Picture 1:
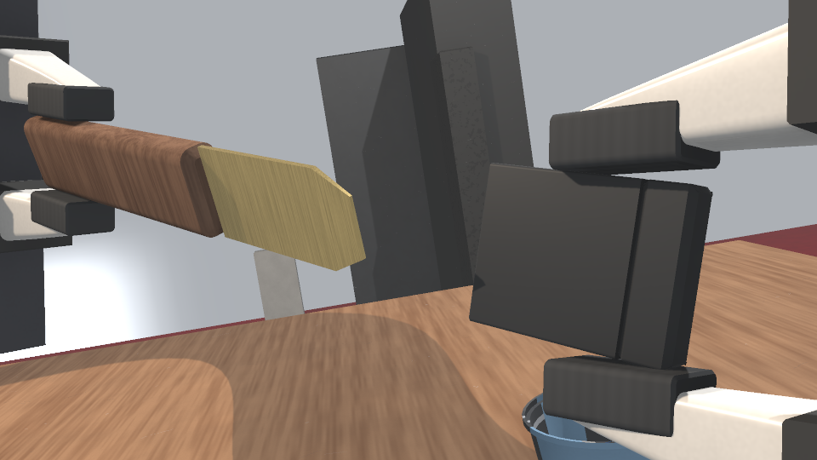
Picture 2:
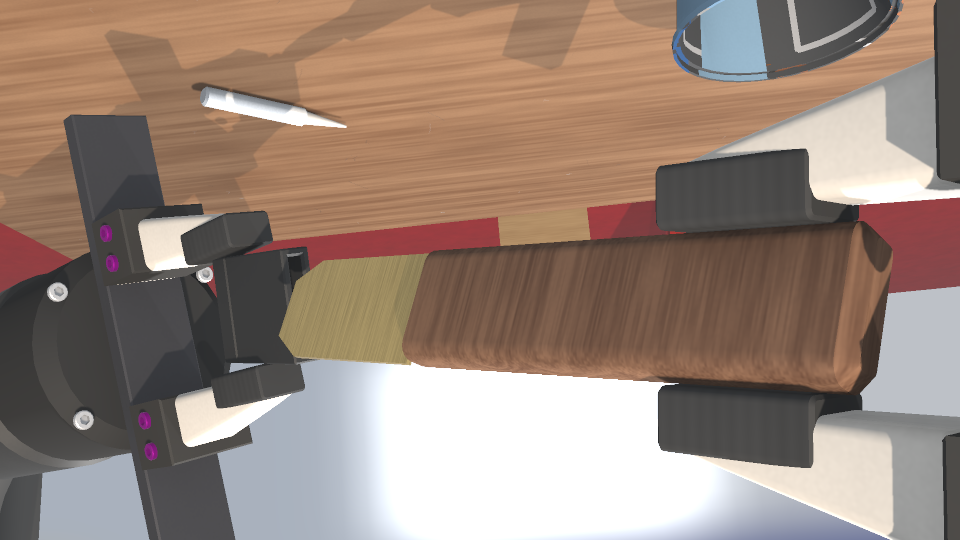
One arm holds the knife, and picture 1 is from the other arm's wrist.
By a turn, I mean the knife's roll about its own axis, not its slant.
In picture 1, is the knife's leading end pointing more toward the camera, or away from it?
Toward

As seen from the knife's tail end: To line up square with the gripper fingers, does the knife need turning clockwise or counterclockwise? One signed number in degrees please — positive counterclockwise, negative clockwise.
20

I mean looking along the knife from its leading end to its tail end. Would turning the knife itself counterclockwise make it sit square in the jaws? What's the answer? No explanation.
No

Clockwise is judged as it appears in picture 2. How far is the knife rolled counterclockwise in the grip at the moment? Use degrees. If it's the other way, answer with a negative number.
-20
